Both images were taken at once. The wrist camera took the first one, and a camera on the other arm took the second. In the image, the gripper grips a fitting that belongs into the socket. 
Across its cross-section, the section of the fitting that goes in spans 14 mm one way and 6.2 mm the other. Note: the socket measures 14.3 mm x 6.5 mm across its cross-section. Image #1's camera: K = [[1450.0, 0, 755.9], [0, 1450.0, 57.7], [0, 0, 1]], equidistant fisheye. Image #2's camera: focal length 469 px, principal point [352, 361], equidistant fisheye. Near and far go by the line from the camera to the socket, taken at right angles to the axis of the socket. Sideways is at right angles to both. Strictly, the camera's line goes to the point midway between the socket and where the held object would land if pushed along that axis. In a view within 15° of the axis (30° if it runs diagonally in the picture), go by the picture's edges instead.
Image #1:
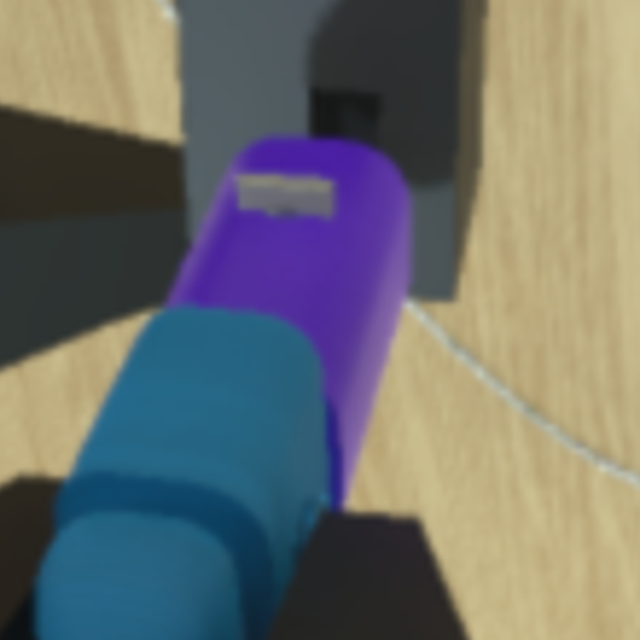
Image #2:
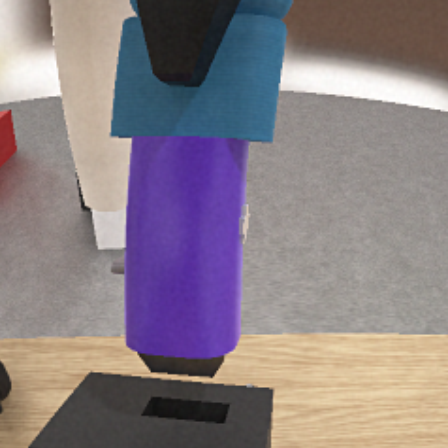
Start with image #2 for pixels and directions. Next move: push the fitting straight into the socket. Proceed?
Yes. It's lined up and straight, so guide it straight in.
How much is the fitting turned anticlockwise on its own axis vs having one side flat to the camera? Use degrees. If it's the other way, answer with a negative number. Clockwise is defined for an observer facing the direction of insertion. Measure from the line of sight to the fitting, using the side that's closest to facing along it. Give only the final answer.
-14
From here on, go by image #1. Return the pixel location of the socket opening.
[344, 162]
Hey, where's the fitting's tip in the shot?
[329, 201]
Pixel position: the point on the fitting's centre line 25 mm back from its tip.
[268, 364]
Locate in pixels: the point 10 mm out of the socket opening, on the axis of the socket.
[324, 214]
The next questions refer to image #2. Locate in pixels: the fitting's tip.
[184, 368]
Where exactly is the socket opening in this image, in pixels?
[186, 409]
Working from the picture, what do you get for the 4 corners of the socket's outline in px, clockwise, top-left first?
[151, 396], [230, 403], [224, 423], [141, 415]
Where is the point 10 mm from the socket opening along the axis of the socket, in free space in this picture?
[184, 355]
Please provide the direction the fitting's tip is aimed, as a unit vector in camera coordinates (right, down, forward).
[-0.13, 0.90, 0.41]
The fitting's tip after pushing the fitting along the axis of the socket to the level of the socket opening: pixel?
[186, 409]
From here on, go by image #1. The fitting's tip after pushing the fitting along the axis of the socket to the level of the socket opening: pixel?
[344, 162]
